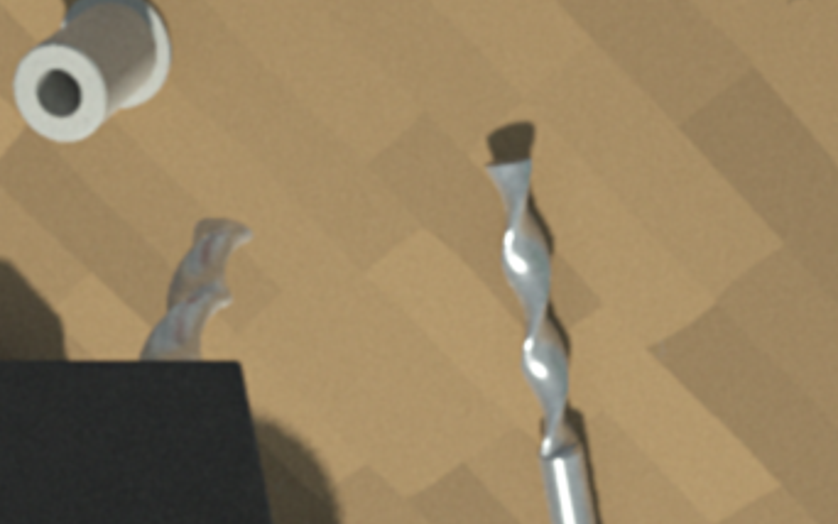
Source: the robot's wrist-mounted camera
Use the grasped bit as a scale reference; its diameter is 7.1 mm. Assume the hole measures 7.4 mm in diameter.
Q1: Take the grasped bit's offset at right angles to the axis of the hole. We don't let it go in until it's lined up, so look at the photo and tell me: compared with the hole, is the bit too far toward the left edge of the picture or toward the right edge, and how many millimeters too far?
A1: Toward the right edge, 37 mm

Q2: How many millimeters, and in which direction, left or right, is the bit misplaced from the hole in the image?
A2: 37 mm, right

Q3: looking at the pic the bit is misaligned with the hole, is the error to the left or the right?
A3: to the right

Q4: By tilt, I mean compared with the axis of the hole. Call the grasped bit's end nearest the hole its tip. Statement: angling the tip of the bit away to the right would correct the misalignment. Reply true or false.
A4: true
